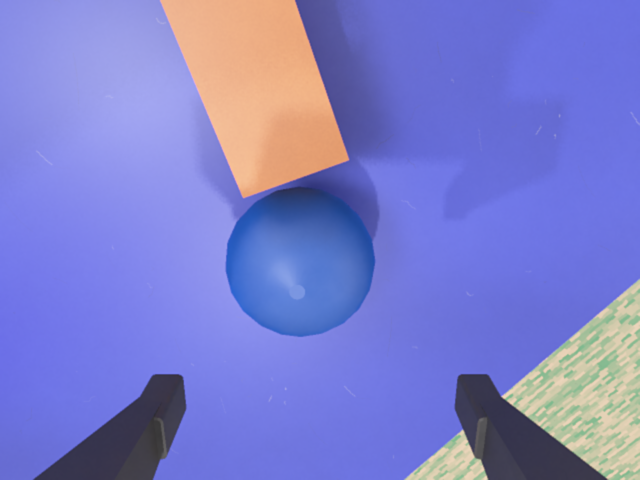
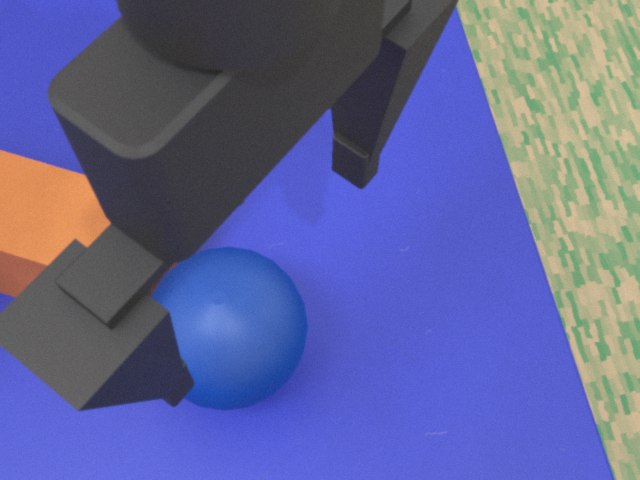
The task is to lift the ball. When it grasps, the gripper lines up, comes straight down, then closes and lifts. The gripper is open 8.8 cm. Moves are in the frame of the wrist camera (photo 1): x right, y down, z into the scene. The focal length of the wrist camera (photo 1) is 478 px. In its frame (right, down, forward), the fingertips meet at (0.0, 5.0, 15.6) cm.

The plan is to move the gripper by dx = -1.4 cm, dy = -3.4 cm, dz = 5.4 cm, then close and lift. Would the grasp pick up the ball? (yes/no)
yes

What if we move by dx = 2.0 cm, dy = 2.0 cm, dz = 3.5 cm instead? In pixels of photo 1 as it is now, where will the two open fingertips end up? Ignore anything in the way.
(261, 414) and (482, 414)

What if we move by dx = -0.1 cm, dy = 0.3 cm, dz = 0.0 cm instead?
(181, 402) and (451, 402)

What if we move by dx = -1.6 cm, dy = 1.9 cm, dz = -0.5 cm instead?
(130, 459) and (409, 459)

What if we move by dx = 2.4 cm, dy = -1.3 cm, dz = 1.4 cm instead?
(265, 343) and (512, 343)

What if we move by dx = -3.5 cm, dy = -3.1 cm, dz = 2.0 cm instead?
(105, 291) and (345, 291)

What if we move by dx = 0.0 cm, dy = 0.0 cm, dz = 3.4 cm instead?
(209, 364) and (430, 364)

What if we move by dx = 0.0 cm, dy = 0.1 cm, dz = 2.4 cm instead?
(203, 375) and (437, 375)

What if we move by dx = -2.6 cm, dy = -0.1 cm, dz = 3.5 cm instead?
(144, 361) and (364, 361)
